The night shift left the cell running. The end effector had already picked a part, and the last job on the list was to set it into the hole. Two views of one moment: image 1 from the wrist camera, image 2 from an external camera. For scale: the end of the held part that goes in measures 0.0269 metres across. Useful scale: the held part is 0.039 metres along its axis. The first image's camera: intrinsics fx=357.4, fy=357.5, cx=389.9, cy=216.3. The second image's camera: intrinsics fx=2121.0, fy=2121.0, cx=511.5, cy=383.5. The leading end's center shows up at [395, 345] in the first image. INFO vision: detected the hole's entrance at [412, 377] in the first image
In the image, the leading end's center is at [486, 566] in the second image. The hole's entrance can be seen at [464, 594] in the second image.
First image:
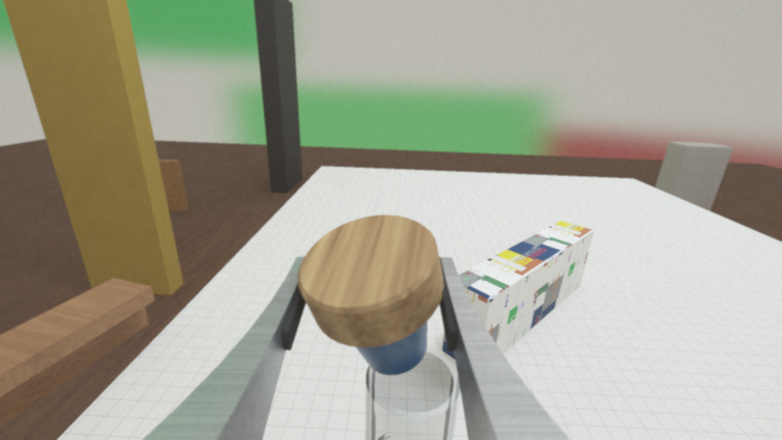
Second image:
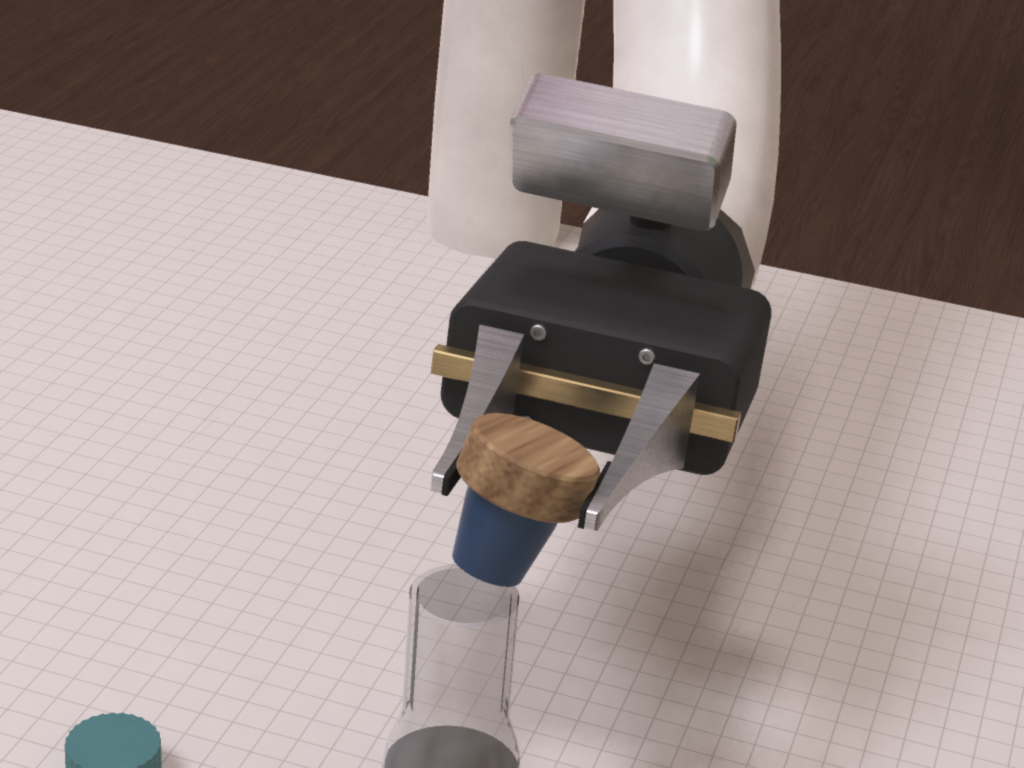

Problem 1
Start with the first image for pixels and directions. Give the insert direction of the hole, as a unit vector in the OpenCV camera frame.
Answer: [-0.03, 0.93, 0.36]
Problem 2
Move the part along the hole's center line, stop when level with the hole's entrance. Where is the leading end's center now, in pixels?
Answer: [394, 373]
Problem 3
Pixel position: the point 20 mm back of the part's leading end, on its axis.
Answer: [381, 303]
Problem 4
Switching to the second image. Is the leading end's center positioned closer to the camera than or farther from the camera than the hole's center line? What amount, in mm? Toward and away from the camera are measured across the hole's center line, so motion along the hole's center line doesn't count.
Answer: 2.7 mm closer
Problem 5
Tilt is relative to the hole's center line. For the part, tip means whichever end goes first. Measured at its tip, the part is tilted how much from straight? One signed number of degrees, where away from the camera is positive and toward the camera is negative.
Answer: -10°
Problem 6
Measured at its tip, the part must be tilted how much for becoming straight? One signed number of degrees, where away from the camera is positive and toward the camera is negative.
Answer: +10°
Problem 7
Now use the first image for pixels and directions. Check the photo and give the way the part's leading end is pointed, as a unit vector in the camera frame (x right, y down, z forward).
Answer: [0.21, 0.81, 0.55]
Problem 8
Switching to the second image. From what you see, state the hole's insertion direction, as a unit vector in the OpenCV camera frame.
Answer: [-0.07, 0.87, 0.48]
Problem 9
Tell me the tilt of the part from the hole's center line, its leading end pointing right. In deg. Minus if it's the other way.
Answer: -17
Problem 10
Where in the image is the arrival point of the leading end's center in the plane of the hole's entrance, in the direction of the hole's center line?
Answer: [484, 602]
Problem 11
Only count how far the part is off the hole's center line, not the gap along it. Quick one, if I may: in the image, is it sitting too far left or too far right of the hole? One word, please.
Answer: right
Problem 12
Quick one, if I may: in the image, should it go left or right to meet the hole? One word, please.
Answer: left
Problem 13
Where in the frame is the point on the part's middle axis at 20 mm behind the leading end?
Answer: [512, 505]
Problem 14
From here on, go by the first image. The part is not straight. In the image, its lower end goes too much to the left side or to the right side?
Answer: right
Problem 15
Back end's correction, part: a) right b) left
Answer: a
